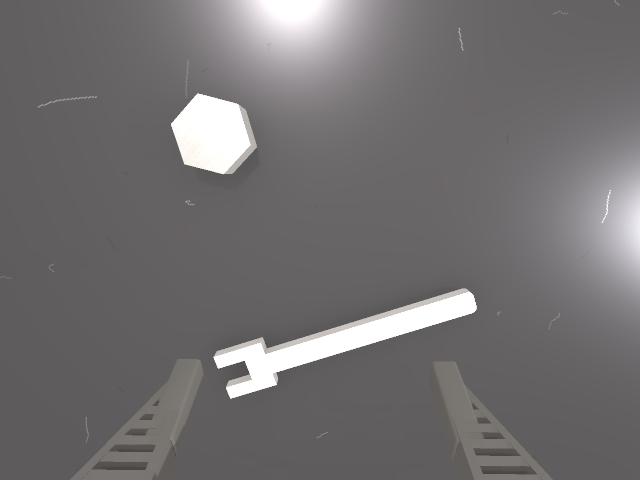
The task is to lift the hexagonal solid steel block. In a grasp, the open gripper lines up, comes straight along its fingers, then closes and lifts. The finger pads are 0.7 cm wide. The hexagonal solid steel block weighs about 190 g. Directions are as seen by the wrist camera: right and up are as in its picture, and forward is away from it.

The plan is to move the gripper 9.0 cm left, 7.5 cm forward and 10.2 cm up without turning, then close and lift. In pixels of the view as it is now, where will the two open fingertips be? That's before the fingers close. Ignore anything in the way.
(80, 135) and (226, 136)

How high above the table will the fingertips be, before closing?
1.3 cm

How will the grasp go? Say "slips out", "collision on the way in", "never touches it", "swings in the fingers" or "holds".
collision on the way in
